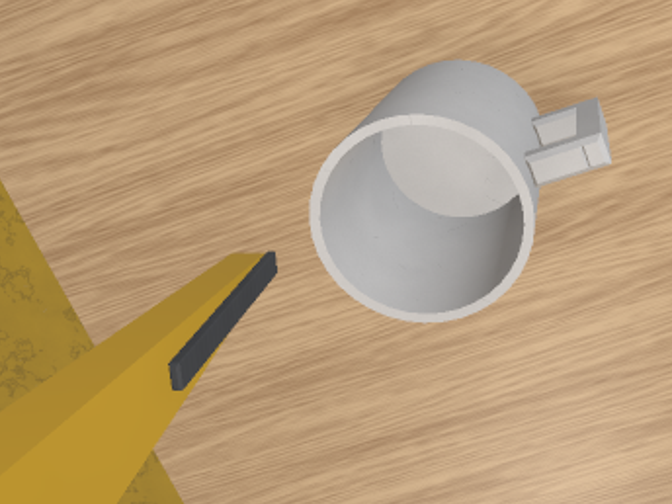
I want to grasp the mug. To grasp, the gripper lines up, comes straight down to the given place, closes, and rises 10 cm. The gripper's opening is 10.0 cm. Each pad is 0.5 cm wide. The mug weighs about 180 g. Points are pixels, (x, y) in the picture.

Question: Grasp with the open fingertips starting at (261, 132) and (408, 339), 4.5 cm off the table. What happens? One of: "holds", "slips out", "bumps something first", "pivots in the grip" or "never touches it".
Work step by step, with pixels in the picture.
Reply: Way in: clear.
Between the pads: nothing. They close 0.8 cm to the side of it.
Answer: never touches it
